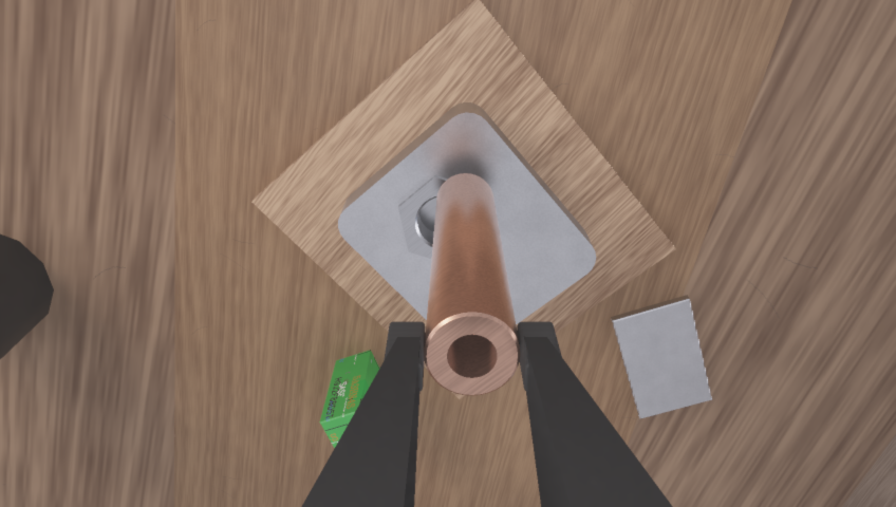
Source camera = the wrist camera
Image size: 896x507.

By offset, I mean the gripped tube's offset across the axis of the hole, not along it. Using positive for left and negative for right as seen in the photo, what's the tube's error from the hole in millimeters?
-9.4 mm

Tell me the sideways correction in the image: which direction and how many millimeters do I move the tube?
Left, 9.4 mm

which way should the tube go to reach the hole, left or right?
left

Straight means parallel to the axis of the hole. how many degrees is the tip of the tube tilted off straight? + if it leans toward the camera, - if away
-3°

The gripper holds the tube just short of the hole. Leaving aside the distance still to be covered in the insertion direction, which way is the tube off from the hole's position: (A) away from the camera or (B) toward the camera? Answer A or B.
B
